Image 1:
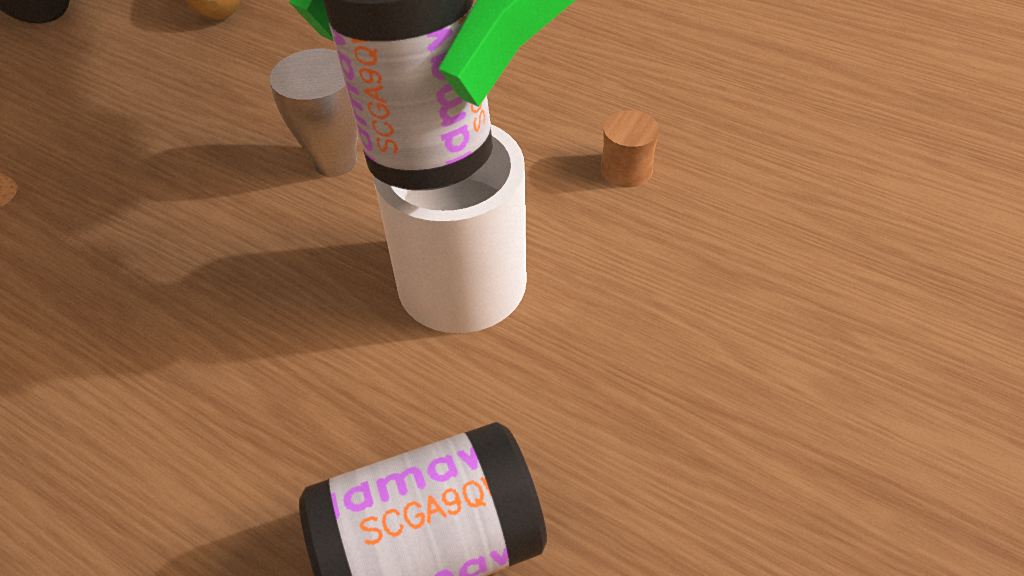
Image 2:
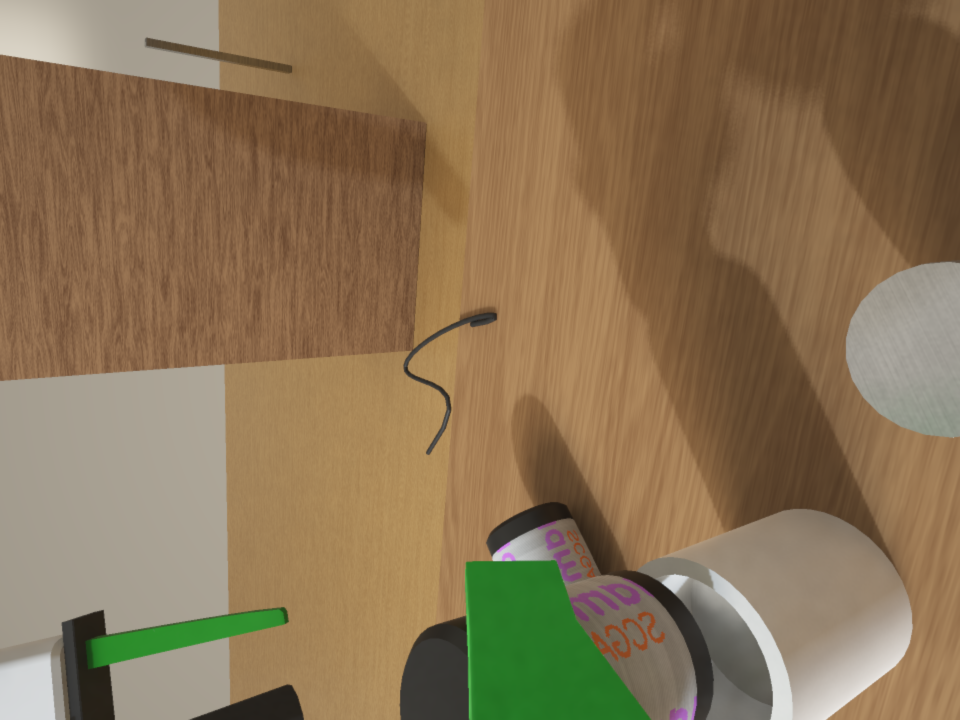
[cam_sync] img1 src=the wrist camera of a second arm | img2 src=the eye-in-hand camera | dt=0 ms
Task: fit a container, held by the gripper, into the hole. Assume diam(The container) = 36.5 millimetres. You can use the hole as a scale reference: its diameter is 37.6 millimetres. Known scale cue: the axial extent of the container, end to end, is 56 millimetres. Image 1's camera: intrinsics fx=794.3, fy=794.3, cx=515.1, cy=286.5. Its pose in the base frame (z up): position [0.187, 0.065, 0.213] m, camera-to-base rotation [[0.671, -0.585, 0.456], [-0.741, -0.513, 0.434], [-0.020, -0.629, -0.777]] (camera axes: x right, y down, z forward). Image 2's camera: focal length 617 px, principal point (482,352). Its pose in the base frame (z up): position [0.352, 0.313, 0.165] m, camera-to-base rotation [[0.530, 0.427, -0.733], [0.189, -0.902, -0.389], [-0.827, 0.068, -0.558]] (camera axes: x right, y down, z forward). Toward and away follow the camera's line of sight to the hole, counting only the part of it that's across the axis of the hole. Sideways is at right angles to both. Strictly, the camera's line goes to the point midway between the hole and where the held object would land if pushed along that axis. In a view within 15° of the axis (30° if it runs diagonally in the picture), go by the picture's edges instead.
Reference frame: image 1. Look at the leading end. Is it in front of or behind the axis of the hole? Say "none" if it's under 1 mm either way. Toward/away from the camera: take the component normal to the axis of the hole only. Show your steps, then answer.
Image 1: leading end at (430,156), hole at (448,166)
Image 2: leading end at (645,650), hole at (695,658)
Let g be the gap along the axis, d the offset away from image 1's camera, and s the offset to the right in image 1
s ≈ -4.9 mm
In image 1 it looks 3.3 mm out along the axis: 0.74 g + 0.67 d + 0.01 s = 3.3
In image 2 it looks 9.1 mm out along the axis: 0.72 g - 0.67 d + 0.19 s = 9.1
Solving: g = 9.2 mm, d = -5.1 mm
Answer: in front

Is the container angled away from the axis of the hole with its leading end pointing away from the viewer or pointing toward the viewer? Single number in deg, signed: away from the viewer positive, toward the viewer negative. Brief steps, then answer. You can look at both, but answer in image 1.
If it were straight, the container would be seen about 49° from end-on
It's seen about 56° from end-on
Its tail end leans 56 - 49 = 7° away from the viewer, so its leading end points toward the viewer
Answer: -7

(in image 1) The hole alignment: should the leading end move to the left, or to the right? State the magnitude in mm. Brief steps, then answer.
Leading end at (430,156), hole at (448,166)
Gap along the axis ≈ 9.2 mm
Pushed straight in, it lands at (434,179)
Its miss has a component of 16.3 px to the left
Scale that way ≈ 3.34 px/mm
Offset = 16.3 / 3.34 = 4.9 mm
Answer: right, 4.9 mm

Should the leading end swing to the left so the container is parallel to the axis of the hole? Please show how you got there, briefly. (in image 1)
Leading end at (430,156)
30 mm back along its center line: (412,61)
If it were straight, that would be at (419,68)
The difference has a component of 6.2 px to the left
At about 3.85 px/mm, that's 6.2 / 3.85 = 1.6 mm
Its tail end leans asin(1.6 / 30) = 3° that way, so its leading end points to the right
Answer: yes
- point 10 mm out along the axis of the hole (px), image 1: (445,140)
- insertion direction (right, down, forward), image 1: [0.02, 0.63, 0.78]
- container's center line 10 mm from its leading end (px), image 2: (618,662)
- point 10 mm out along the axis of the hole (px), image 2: (667,674)
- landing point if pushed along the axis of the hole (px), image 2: (671,637)

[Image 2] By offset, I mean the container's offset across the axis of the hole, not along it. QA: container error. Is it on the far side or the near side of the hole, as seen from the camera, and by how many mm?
Far side, 3.8 mm

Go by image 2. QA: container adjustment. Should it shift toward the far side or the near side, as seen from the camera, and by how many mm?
Near side, 3.8 mm
